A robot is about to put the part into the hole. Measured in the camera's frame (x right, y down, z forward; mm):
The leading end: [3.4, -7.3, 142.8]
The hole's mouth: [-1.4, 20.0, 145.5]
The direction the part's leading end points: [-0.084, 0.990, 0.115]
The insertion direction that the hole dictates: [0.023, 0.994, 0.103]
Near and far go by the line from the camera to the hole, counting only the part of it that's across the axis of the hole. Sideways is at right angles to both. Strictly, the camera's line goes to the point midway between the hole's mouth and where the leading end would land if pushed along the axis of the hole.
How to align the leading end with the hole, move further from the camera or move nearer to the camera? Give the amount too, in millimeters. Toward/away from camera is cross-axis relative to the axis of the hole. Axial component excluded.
0.2 mm nearer

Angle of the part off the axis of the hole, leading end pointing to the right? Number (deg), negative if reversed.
-6

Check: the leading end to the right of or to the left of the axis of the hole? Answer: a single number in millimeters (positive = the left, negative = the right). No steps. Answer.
-5.4

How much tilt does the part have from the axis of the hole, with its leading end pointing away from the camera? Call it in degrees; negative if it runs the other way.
+1
